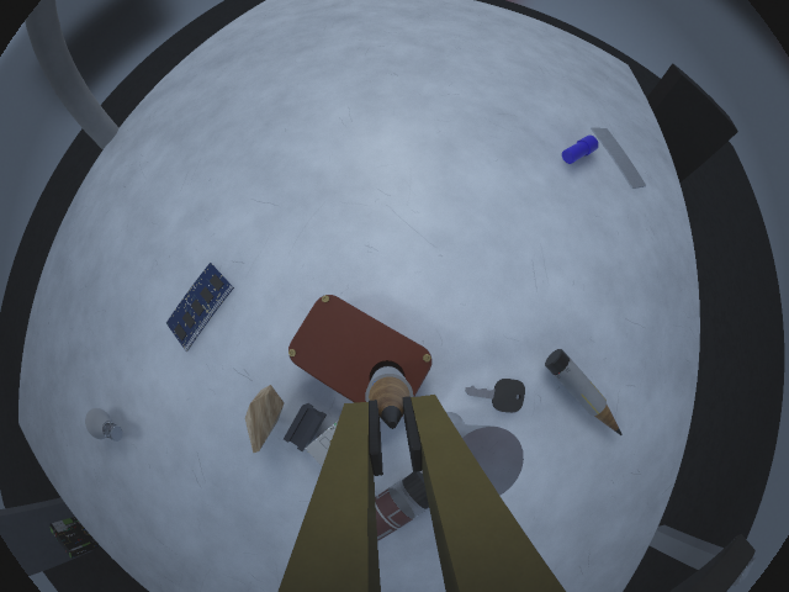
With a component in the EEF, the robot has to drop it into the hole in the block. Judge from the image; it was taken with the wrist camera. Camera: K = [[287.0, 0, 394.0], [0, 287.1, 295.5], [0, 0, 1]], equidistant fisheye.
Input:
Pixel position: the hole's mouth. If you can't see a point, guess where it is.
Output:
(387, 378)
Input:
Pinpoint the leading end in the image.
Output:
(387, 380)
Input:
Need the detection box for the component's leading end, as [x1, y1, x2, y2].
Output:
[374, 367, 401, 393]
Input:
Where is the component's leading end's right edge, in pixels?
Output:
(401, 380)
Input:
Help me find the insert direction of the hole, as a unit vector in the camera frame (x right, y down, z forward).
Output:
[-0.01, 0.26, 0.97]
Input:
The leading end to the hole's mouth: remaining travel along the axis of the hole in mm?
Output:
Unclear from nearly end-on: about 0 to 8 mm. A side view would settle it.
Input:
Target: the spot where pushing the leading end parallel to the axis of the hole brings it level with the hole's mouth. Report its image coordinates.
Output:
(387, 380)
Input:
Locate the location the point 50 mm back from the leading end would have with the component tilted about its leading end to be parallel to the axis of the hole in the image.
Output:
(386, 384)
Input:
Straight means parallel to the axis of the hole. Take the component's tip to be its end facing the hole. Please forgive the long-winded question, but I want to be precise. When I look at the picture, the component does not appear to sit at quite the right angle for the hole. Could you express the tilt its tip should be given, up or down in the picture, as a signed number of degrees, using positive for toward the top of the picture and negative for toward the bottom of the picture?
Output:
-3.7°
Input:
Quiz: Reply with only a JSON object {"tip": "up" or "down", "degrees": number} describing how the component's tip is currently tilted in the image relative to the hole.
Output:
{"tip": "up", "degrees": 3.7}
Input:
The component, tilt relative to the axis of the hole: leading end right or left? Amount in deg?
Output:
Left, 1.3°
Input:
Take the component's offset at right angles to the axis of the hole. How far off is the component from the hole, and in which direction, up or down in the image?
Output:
1.5 mm down
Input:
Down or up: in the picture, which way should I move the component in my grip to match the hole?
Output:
up
